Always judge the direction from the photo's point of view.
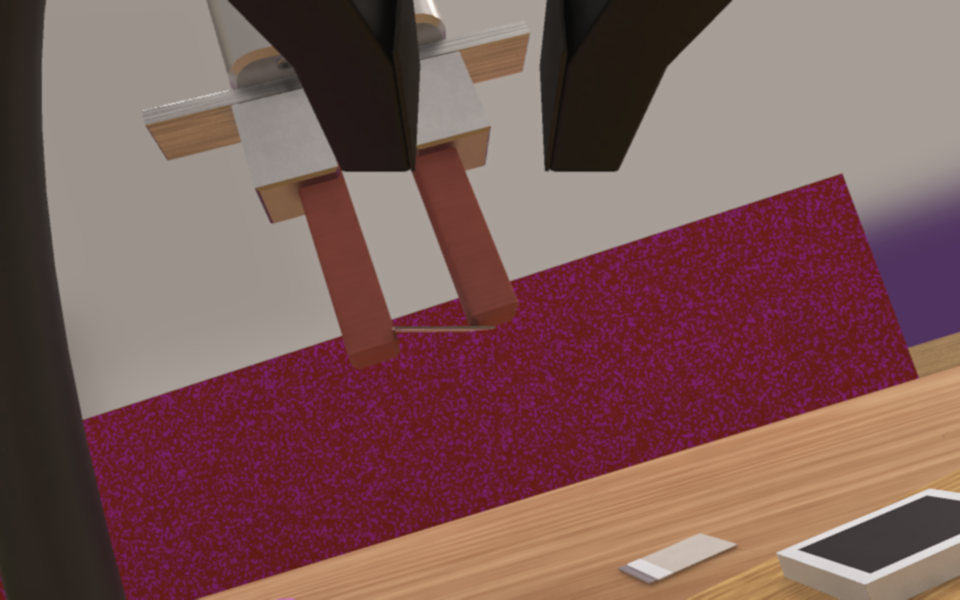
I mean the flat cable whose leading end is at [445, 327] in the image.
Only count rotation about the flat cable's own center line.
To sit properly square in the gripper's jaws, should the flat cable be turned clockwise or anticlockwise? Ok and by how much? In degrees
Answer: 17° anticlockwise
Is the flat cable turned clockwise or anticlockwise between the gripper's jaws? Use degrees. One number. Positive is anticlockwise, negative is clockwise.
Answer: -17
